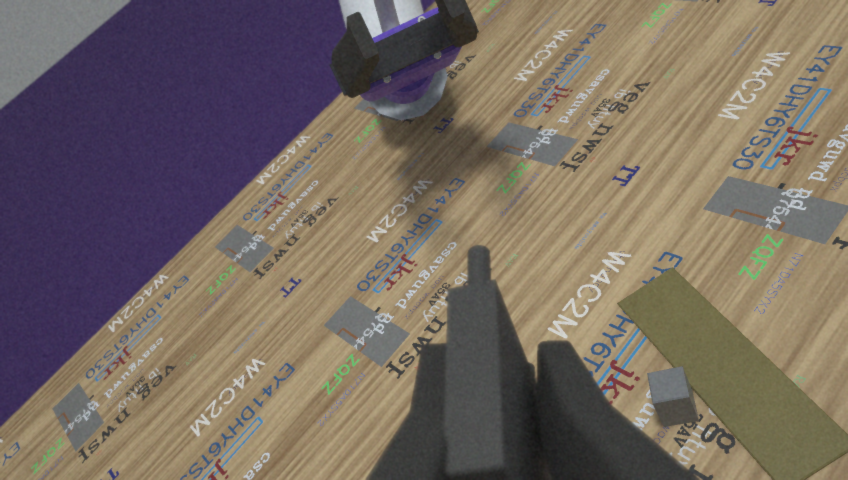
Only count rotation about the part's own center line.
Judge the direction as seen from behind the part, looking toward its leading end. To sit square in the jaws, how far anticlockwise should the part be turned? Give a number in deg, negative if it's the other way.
-17.8
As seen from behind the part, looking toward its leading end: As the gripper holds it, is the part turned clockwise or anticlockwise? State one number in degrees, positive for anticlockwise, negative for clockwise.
17.8
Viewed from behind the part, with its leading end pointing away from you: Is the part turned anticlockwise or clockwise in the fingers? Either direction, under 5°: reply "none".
Anticlockwise
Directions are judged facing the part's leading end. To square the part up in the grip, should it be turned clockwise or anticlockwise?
Anticlockwise
